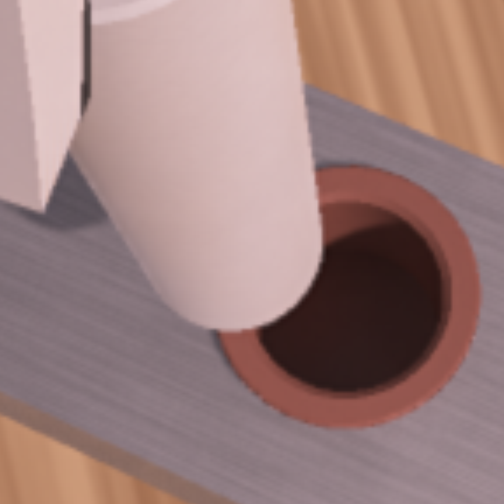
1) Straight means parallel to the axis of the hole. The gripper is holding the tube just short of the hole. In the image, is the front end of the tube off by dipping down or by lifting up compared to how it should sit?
up
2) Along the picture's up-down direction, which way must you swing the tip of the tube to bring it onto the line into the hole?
Downward
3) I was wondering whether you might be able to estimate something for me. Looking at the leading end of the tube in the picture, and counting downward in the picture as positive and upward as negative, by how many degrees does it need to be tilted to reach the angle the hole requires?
+1.6°
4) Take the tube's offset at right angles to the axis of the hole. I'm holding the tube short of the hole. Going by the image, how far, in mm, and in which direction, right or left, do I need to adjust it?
10.7 mm, right
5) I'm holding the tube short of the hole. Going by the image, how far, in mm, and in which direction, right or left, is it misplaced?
10.7 mm, left
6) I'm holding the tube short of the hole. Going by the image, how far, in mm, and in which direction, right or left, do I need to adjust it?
10.7 mm, right
